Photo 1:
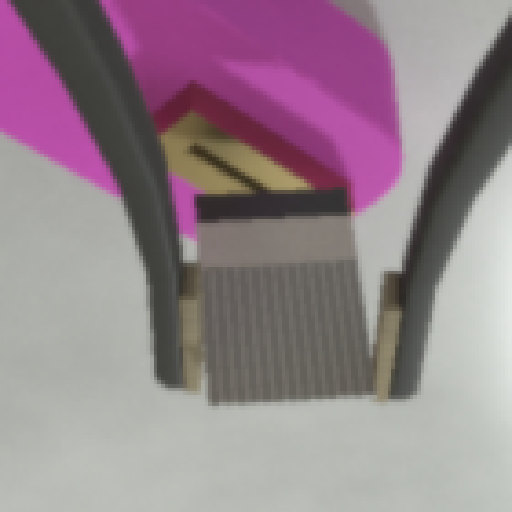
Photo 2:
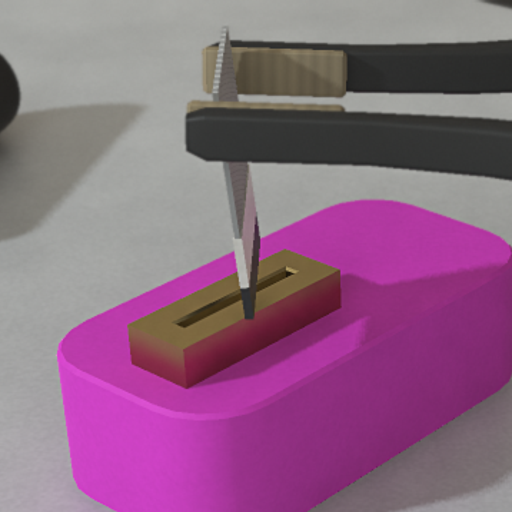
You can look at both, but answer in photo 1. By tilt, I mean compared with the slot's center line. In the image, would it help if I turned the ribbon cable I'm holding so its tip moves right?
Yes
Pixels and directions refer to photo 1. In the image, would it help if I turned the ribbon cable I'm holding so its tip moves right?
Yes
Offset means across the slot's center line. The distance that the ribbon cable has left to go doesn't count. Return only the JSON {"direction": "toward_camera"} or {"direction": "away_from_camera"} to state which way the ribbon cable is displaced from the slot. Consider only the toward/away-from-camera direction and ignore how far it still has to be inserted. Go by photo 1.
{"direction": "toward_camera"}
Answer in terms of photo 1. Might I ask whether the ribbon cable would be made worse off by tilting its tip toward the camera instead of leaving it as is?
Yes
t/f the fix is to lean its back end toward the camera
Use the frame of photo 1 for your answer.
true
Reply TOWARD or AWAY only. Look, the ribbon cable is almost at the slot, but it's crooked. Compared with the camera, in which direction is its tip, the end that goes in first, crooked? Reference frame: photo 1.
TOWARD
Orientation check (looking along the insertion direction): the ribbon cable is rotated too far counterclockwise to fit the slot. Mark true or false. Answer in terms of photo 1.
True
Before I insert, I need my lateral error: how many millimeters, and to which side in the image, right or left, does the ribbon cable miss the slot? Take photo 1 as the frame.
2.3 mm, right
